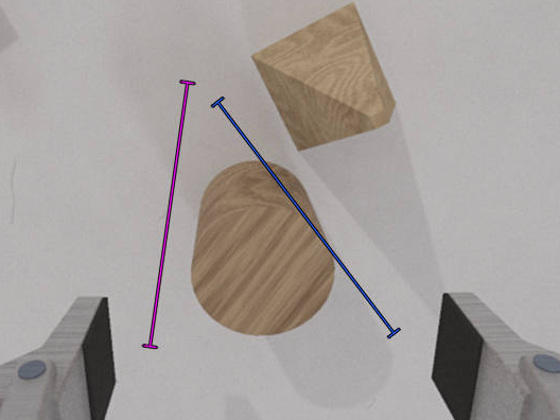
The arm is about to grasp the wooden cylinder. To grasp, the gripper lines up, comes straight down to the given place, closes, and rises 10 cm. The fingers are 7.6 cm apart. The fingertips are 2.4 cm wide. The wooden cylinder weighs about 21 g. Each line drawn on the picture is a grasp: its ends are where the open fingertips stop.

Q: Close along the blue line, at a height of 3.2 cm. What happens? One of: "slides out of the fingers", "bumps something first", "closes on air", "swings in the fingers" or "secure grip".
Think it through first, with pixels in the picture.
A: Open fingertips: [217, 102] and [393, 333]
Way in: clear.
The fingers overlap it by 0.6 cm from their tips.
Width at the pads: 3.2 cm
Once gripped, the pads press on it about 15° from head-on.
Weight: about 21 g
Center of mass: [258, 240], 1.1 cm horizontally from the middle of where it's gripped
The pads can hold that.
Answer: secure grip
